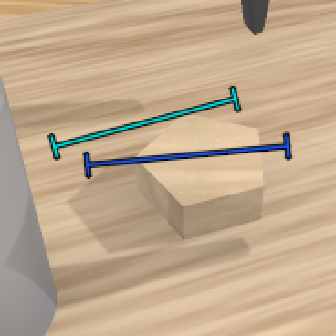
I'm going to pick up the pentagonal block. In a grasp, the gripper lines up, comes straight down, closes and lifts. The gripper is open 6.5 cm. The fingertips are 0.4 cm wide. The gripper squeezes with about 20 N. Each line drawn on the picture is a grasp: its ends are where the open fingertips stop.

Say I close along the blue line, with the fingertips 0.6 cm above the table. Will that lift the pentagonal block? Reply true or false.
true
